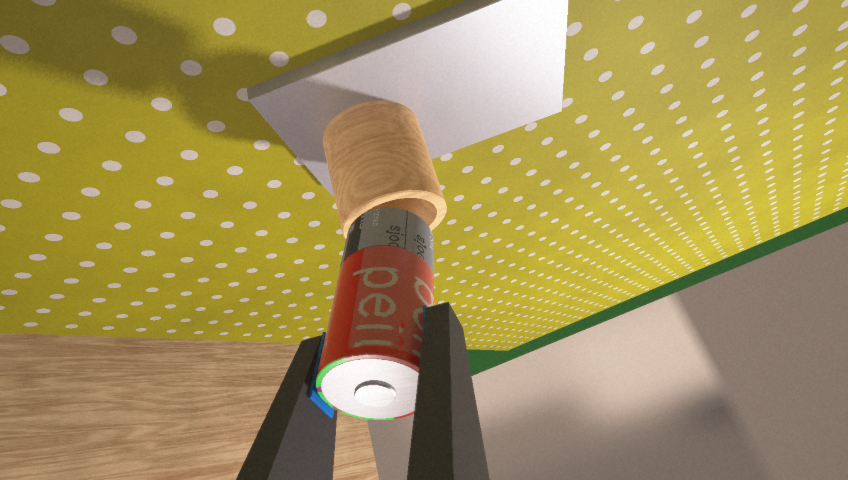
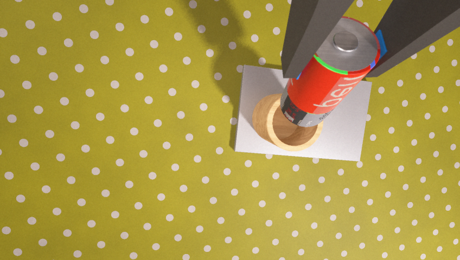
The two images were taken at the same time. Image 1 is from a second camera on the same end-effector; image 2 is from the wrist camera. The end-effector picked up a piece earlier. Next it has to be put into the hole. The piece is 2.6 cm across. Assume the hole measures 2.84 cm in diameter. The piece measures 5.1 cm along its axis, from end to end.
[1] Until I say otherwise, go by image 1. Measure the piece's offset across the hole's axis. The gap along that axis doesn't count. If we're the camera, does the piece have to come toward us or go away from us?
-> away from us
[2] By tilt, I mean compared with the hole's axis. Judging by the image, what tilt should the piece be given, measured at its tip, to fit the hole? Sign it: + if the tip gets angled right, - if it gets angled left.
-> -13°
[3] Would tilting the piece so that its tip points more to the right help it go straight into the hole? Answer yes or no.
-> no
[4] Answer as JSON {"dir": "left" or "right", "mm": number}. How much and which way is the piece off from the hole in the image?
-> {"dir": "left", "mm": 3.1}
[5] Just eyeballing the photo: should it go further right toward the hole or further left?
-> It should go further right.
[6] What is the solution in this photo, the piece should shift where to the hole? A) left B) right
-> B
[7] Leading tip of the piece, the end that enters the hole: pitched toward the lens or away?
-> Away
